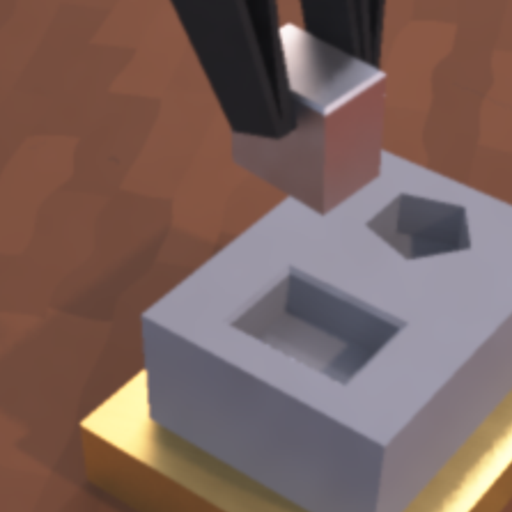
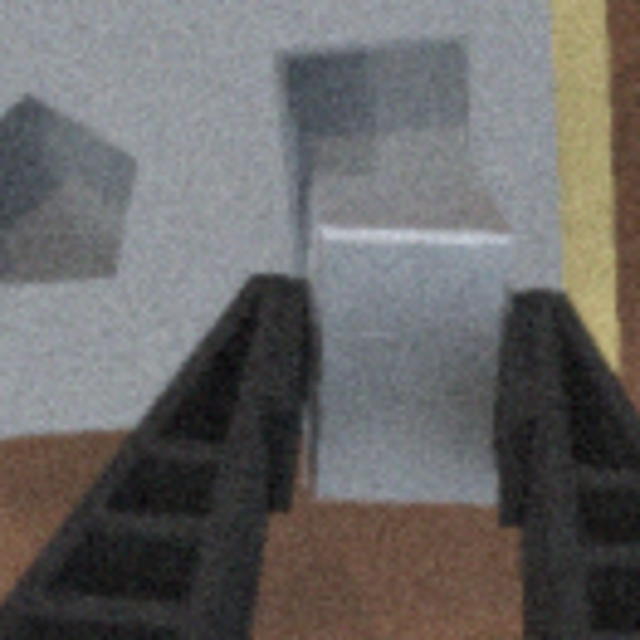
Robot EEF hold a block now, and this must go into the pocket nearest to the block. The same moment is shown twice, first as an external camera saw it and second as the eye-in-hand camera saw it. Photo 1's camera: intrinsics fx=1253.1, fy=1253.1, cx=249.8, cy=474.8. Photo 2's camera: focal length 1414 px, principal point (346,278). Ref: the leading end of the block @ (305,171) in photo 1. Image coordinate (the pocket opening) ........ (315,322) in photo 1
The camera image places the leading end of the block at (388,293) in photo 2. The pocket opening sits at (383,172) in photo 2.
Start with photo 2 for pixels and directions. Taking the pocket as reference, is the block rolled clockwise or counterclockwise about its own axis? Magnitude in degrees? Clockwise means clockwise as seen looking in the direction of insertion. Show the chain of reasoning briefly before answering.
Across its leading end, its midline runs from (315,291) to (462,295)
Matched to the pocket, that would run from (315,300) to (462,286)
So it's rolled about 7° clockwise
Final answer: 7° clockwise

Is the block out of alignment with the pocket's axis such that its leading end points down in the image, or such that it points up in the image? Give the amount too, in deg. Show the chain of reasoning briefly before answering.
Leading end at (388,293)
20 mm back along its center line: (404,355)
If it were straight, that would be at (389,357)
The difference has a component of 1.2 px up in the image
At about 10.55 px/mm, that's 1.2 / 10.55 = 0.1 mm
Its rear end leans asin(0.1 / 20) = 0° that way
Final answer: 0°

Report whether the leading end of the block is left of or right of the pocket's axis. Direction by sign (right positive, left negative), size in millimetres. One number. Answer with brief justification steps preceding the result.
Leading end at (388,293), pocket at (383,172)
Gap along the axis ≈ 38.1 mm
Pushed straight in, it lands at (387,209)
Its miss has a component of 3.8 px right
Scale that way ≈ 7.77 px/mm
Offset = 3.8 / 7.77 = 0.5 mm
Final answer: 0.5

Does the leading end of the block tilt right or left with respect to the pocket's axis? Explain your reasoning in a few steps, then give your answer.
Leading end at (388,293)
20 mm back along its center line: (404,355)
If it were straight, that would be at (389,357)
The difference has a component of 15.1 px right
At about 11.15 px/mm, that's 15.1 / 11.15 = 1.4 mm
Its rear end leans asin(1.4 / 20) = 4° that way, so its leading end points left
Final answer: left

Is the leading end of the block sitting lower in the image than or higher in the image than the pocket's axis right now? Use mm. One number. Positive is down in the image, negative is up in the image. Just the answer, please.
4.9

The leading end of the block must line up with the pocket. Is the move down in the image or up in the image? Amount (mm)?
4.9 mm up

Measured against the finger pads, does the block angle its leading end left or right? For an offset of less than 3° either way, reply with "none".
left
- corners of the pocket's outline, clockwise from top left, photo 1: (229,320), (290,269), (401,324), (344,380)
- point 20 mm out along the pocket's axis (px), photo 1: (320,251)
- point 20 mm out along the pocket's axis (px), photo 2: (384,207)
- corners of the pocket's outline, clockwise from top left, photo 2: (283,58), (465,43), (480,281), (306,294)
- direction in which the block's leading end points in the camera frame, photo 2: [-0.04, -0.27, 0.96]
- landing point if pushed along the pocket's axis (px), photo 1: (297,313)
